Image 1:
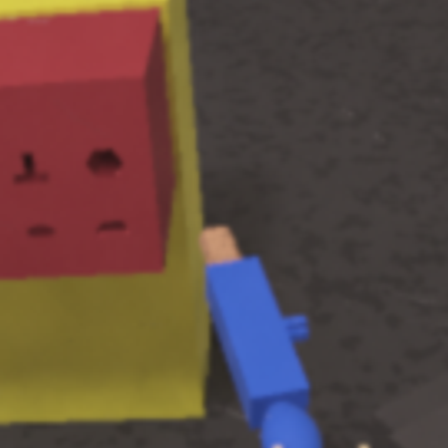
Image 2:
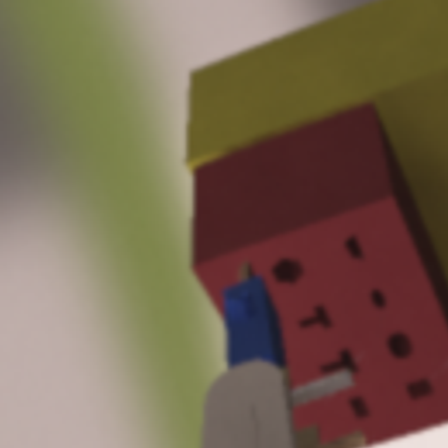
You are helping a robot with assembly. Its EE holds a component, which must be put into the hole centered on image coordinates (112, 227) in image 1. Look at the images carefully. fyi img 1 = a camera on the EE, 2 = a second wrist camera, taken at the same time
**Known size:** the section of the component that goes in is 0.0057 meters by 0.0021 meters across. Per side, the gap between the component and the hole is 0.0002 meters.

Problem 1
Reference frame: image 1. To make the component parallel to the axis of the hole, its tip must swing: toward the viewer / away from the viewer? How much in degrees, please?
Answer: Away, 5°
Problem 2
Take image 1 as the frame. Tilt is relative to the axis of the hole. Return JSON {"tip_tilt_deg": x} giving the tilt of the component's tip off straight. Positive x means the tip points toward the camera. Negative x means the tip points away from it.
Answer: {"tip_tilt_deg": 5}
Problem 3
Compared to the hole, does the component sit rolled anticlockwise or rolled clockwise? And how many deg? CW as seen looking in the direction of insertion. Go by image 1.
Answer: Can't tell exactly from this view: somewhere between 11° clockwise and 17° anticlockwise. I'd look again from closer, or from another side.
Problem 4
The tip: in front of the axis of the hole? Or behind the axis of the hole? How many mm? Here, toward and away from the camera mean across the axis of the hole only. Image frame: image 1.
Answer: In front, 18.2 mm
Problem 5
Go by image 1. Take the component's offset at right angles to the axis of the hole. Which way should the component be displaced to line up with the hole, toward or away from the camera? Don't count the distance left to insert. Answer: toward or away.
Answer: away
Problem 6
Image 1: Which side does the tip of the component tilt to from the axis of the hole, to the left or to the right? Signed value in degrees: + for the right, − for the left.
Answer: -16
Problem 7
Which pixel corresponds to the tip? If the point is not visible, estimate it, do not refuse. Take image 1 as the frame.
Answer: (215, 232)
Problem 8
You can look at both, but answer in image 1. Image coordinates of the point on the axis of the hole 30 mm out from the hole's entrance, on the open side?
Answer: (94, 319)
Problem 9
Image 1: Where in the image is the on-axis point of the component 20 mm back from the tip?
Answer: (244, 312)
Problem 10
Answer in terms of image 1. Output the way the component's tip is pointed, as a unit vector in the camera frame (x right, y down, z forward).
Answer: [-0.25, -0.75, 0.61]
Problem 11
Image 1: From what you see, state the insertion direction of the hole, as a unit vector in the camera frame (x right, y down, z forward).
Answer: [0.00, -0.68, 0.73]
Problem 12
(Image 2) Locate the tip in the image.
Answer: (248, 276)
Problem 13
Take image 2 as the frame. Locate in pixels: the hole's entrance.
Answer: (354, 248)
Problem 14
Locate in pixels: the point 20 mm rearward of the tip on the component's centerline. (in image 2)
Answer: (254, 325)
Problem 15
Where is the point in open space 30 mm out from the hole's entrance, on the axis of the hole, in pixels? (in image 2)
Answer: (369, 351)
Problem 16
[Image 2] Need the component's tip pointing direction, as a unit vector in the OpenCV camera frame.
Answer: [-0.01, -0.46, 0.89]
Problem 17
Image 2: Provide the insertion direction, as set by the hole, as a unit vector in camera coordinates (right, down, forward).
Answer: [0.01, -0.70, 0.72]
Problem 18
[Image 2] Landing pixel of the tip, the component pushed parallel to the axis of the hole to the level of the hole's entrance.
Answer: (246, 190)
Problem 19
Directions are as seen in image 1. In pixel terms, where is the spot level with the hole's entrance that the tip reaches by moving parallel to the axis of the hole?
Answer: (220, 159)
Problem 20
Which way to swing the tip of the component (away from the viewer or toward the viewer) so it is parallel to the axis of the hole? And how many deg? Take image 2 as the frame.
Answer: Toward, 16°
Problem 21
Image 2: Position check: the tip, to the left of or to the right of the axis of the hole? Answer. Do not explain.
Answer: Left
